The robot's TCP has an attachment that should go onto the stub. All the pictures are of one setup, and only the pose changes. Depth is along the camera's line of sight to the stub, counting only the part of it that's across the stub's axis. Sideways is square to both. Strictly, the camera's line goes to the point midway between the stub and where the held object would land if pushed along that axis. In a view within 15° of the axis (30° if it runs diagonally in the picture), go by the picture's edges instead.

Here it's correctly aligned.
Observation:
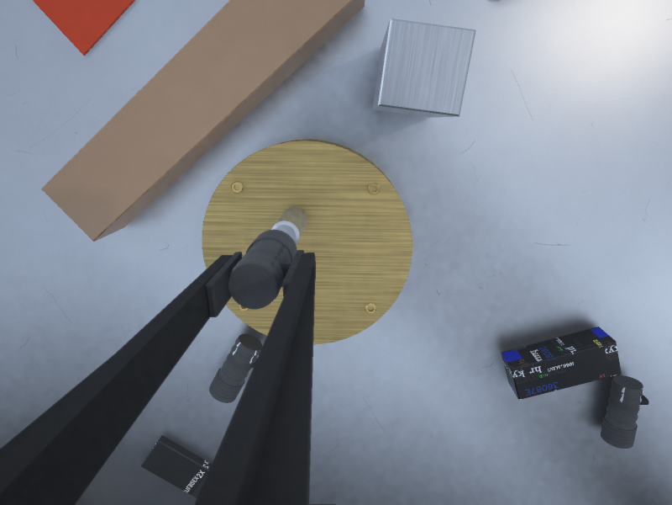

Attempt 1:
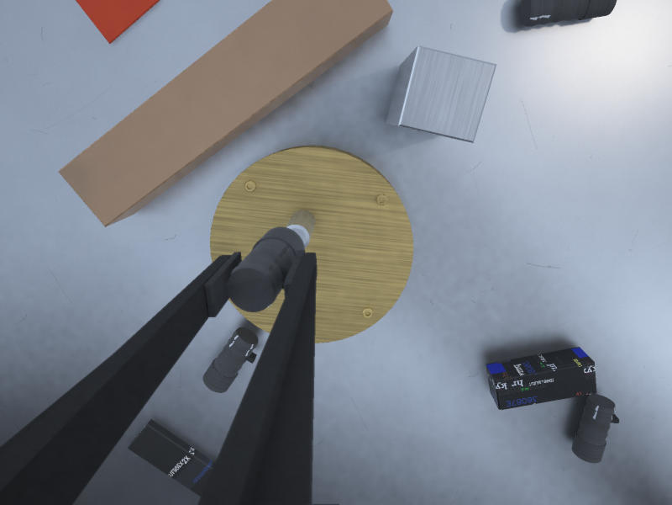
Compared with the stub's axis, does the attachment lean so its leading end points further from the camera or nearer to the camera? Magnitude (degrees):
nearer, 6°
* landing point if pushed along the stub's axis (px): (293, 228)
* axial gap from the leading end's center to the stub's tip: 30 mm

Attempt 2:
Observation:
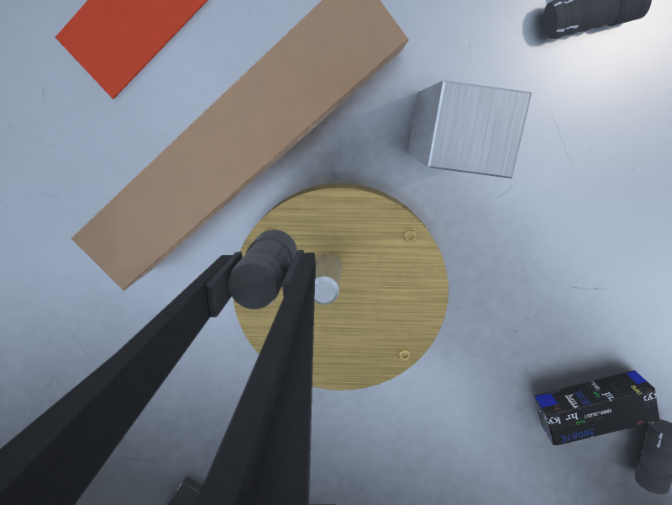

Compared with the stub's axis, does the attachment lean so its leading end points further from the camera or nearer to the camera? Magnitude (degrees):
0°
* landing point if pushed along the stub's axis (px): (280, 242)
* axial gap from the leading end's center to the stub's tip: 12 mm

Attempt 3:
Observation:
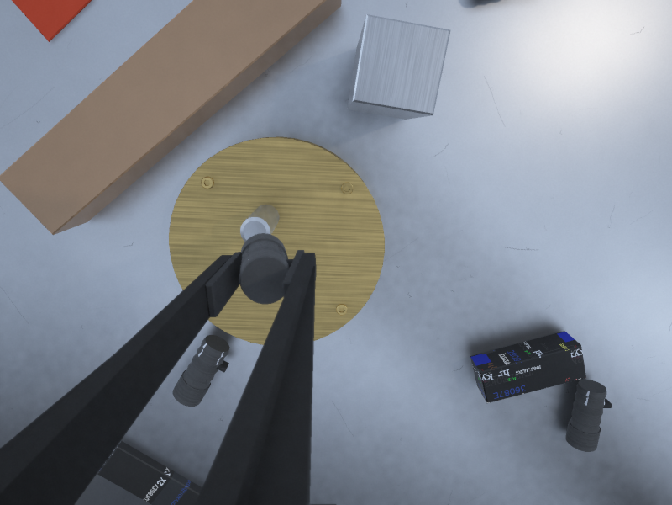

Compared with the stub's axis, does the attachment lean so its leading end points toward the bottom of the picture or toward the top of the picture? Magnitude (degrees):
down, 4°
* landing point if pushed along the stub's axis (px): (270, 242)
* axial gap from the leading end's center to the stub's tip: 19 mm

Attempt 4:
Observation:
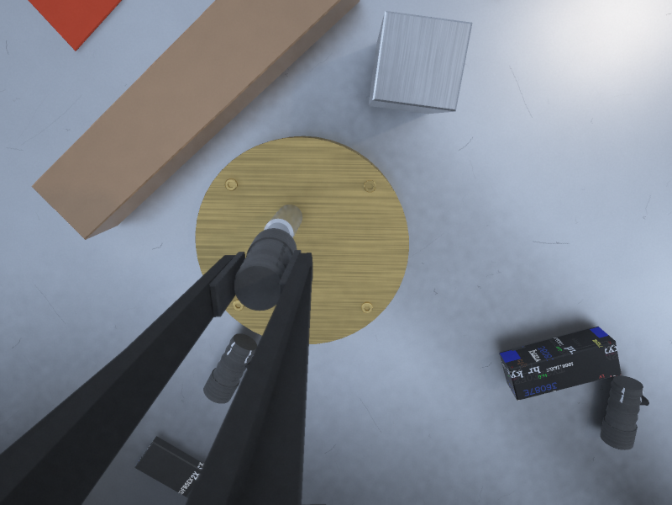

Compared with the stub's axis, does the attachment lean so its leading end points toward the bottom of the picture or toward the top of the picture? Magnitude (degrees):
up, 2°
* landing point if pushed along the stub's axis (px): (282, 236)
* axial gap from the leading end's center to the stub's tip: 19 mm

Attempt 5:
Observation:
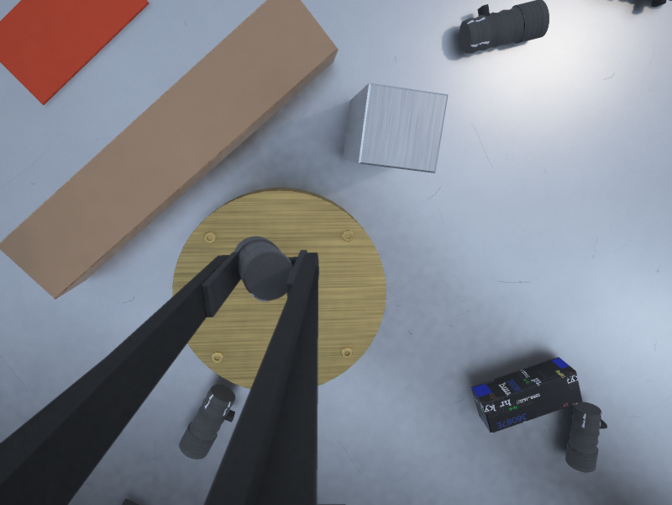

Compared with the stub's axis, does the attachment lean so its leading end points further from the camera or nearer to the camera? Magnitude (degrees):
further, 9°
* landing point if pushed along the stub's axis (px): (259, 248)
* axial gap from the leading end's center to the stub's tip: 17 mm

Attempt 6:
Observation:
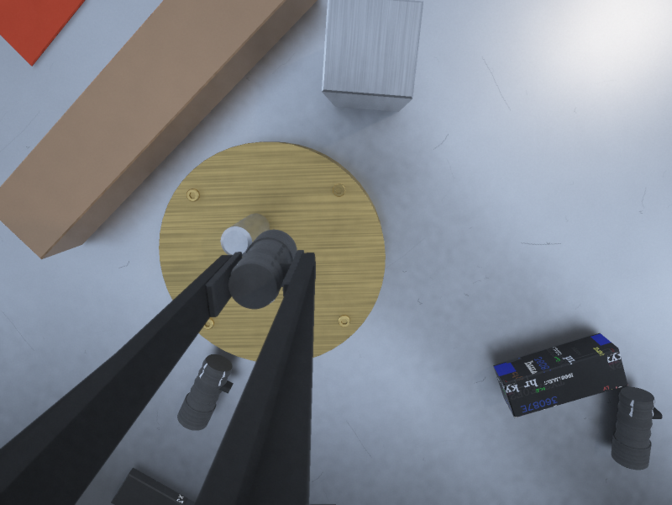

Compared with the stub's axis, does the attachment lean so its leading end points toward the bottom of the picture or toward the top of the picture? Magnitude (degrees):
up, 3°
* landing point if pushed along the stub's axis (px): (277, 248)
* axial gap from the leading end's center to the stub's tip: 5 mm
